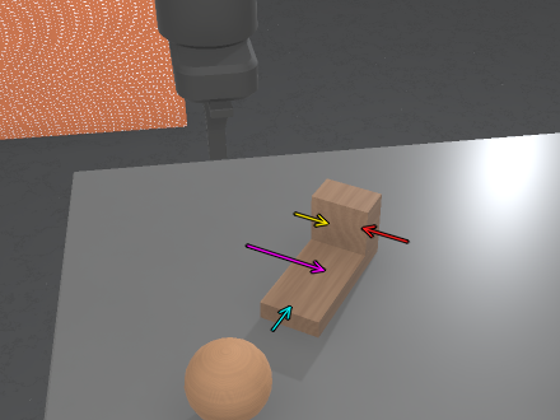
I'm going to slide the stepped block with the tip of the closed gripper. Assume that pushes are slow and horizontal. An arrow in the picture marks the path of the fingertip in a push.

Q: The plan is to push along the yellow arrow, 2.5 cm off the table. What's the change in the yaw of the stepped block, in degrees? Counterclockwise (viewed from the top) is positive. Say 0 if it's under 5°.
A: -17

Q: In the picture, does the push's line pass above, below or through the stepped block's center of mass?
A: Above it

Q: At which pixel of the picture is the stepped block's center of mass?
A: (332, 250)
